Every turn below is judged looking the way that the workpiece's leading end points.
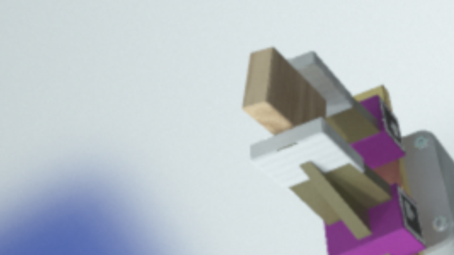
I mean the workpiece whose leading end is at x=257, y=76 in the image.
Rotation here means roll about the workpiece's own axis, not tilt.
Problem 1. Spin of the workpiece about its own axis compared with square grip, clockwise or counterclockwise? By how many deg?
8 degrees counterclockwise
